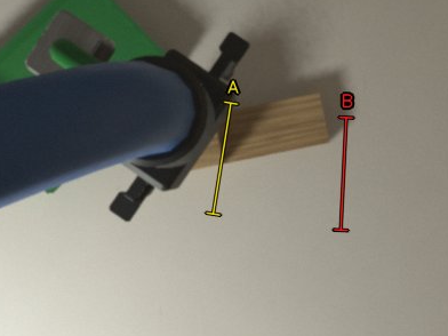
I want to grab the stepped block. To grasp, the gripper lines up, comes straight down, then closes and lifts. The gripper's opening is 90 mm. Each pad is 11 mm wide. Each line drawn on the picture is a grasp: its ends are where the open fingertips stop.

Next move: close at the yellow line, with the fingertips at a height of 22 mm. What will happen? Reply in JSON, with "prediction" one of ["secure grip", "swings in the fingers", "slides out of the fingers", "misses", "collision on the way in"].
{"prediction": "slides out of the fingers"}
